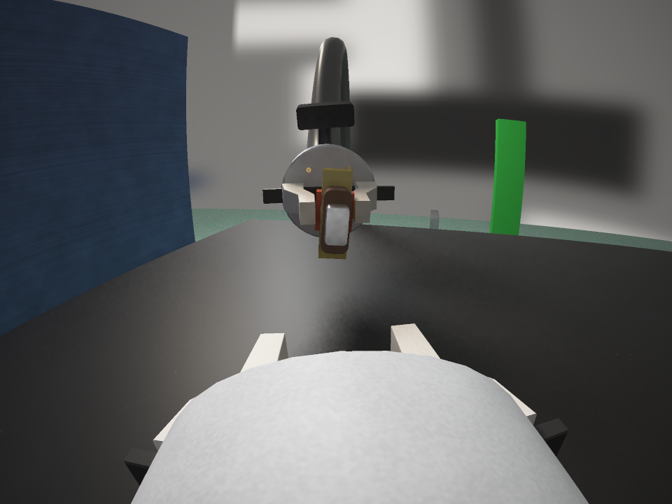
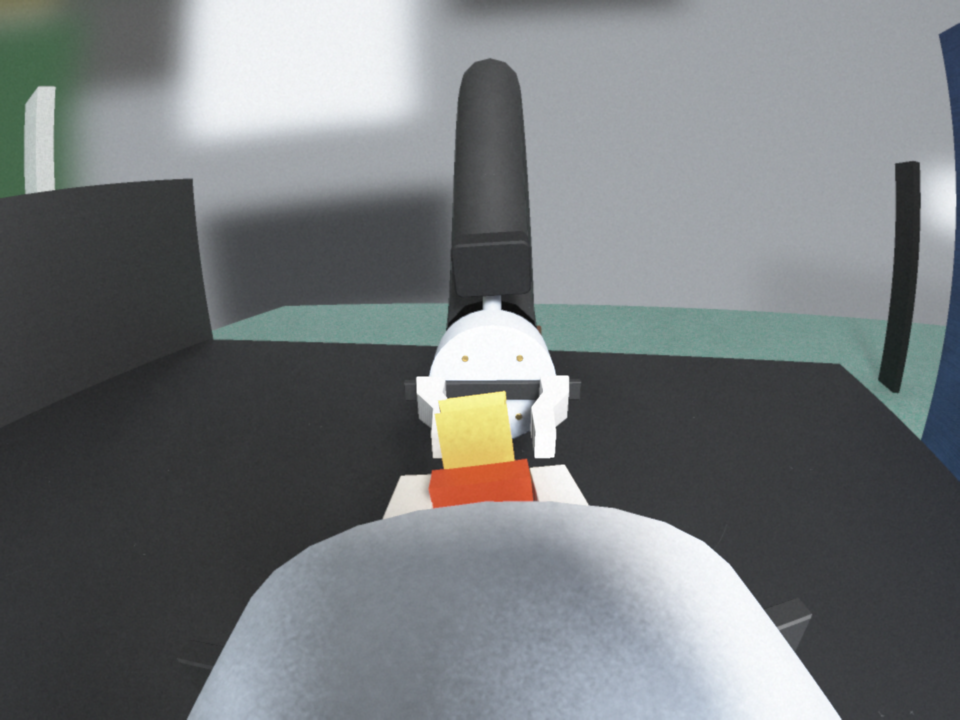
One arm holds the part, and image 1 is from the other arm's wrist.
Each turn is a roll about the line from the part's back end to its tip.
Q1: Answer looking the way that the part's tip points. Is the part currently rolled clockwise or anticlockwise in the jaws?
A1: anticlockwise
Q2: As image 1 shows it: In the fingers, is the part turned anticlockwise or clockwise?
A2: clockwise
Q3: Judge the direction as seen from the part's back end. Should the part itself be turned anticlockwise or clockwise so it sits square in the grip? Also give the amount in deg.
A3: 4° clockwise
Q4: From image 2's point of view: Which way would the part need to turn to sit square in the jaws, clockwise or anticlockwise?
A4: clockwise
